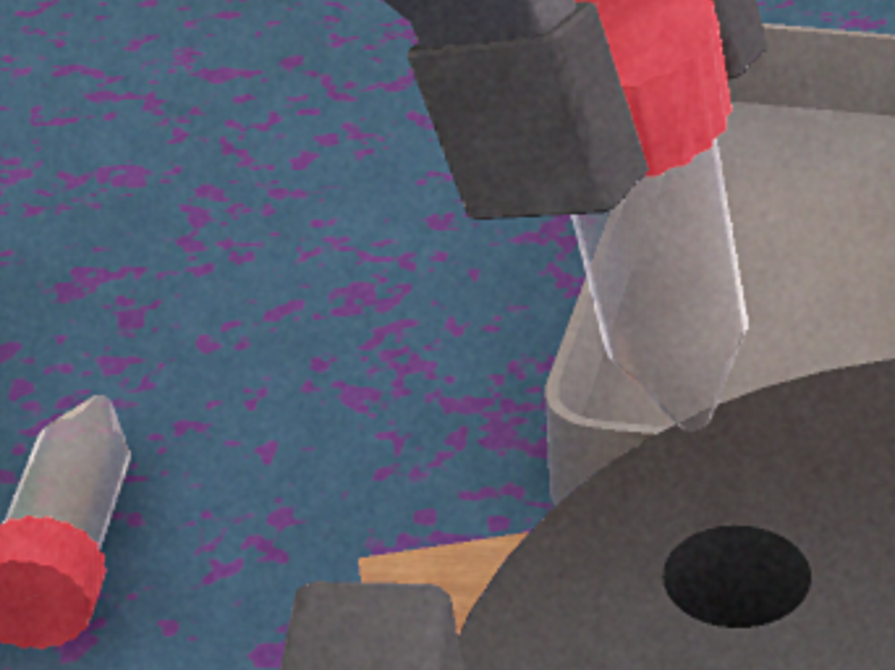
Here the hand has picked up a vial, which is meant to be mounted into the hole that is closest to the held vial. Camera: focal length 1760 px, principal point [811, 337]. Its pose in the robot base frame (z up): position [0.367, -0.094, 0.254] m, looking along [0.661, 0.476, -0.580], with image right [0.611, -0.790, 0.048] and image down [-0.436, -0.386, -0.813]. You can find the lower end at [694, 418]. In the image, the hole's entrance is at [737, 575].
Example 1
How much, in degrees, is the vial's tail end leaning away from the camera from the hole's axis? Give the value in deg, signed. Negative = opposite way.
-8
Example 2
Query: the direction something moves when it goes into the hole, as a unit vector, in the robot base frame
[0.00, 0.00, -1.00]
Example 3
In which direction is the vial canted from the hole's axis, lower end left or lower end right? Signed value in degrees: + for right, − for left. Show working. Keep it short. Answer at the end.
Lower end at [694, 418]
50 mm back along its center line: [631, 120]
If it were straight, that would be at [697, 86]
The difference has a component of 64.1 px left
At about 8.58 px/mm, that's 64.1 / 8.58 = 7.5 mm
Its tail end leans asin(7.5 / 50) = 9° that way, so its lower end points right
Answer: 9
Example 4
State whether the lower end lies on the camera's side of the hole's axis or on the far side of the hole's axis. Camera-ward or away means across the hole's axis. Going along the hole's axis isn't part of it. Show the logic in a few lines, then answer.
Lower end at [694, 418], hole at [737, 575]
Gap along the axis ≈ 26.1 mm
Pushed straight in, it lands at [692, 561]
Its miss has a component of 12.6 px away from the camera
Scale that way ≈ 4.81 px/mm
Offset = 12.6 / 4.81 = 2.6 mm
Answer: Far side
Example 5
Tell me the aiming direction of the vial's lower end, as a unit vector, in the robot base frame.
[0.20, -0.03, -0.98]
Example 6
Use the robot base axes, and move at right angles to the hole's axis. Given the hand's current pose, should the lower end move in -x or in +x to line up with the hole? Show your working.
Move right ≈ 6.4 mm, along [0.63, -0.77, 0.00]
Move away from the camera ≈ -2.6 mm, along [0.77, 0.63, 0.00]
x: 6.4 × 0.63 + -2.6 × 0.77 = 2.0 mm
Answer: +x
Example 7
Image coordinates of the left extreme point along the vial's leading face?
[677, 420]
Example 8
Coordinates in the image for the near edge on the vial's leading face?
[694, 431]
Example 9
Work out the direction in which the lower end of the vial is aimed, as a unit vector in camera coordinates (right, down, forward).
[0.10, 0.72, 0.69]
